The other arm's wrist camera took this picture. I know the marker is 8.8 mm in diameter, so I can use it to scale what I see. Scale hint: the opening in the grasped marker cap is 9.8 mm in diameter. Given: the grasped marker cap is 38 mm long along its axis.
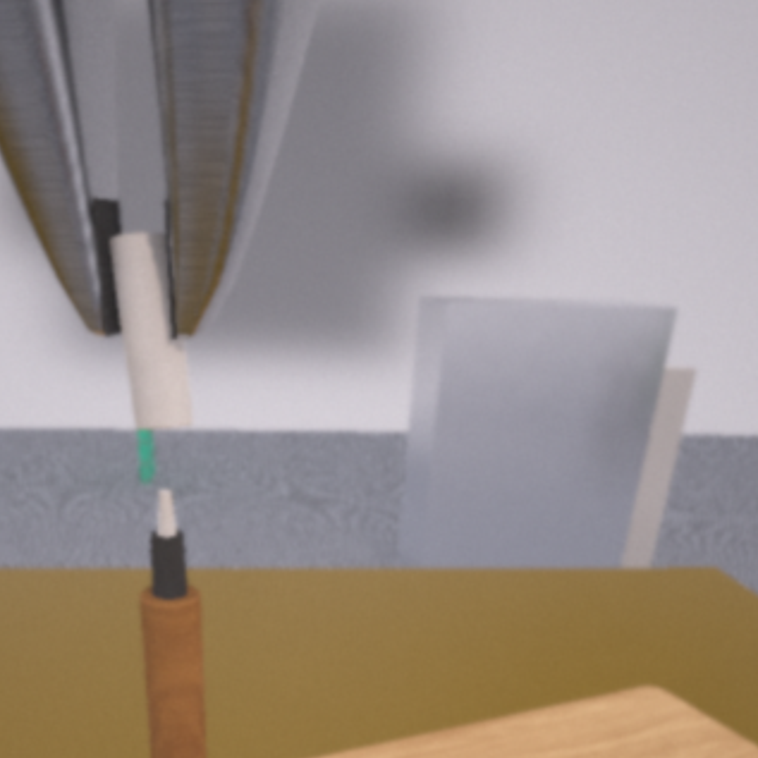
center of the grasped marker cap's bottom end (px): (164,426)
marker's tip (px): (164,491)
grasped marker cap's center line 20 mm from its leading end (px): (152,330)
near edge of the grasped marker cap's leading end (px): (164,427)
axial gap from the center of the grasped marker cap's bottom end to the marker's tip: 14.3 mm
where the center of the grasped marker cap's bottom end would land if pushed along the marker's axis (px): (167,488)
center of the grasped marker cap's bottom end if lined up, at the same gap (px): (161,427)
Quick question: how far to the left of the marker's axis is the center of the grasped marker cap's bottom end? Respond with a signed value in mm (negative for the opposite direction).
-0.7
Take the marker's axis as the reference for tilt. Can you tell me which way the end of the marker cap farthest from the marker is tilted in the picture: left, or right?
Left
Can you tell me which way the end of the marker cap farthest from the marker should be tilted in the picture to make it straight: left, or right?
Right
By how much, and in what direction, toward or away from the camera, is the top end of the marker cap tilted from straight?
7° away from the camera
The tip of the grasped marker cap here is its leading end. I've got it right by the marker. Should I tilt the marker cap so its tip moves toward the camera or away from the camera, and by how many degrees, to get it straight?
Tip away from the camera, 7°
